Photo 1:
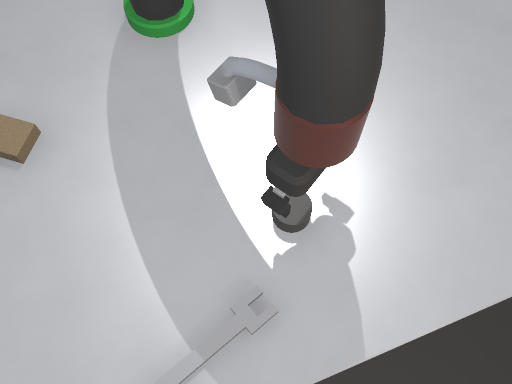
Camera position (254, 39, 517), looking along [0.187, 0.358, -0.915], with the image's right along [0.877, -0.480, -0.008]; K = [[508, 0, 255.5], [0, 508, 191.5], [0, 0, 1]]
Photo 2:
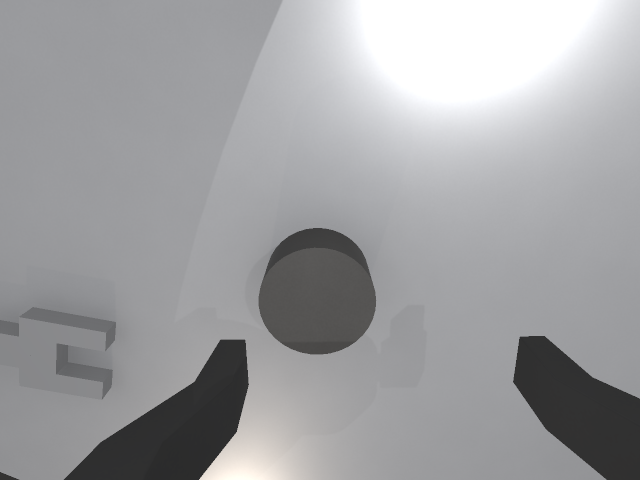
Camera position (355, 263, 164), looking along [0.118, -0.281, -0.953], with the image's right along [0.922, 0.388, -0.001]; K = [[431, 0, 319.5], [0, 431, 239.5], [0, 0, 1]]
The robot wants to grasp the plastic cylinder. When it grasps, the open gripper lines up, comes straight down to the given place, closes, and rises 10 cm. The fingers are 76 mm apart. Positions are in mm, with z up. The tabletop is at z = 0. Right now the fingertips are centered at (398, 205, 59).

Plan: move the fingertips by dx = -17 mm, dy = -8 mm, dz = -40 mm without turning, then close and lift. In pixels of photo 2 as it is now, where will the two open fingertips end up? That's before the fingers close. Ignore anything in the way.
(214, 303) and (419, 300)

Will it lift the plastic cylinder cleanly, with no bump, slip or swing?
Yes.
